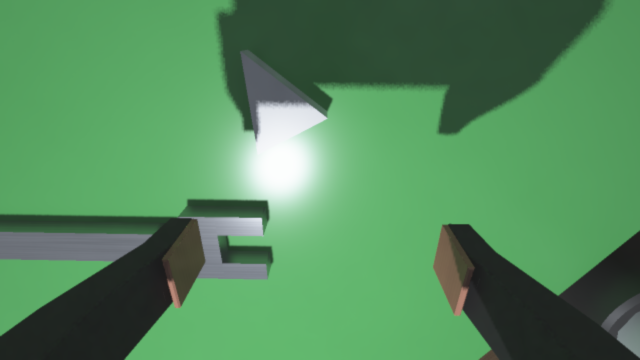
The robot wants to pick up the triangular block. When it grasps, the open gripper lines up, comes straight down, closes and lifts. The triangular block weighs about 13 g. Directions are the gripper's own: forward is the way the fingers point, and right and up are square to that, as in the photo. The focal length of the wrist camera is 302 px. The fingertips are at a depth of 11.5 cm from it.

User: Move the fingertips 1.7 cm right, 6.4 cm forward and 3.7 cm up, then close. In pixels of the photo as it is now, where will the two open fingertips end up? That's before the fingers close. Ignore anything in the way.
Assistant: (269, 107) and (442, 110)

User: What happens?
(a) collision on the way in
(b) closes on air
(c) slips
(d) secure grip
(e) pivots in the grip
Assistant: a
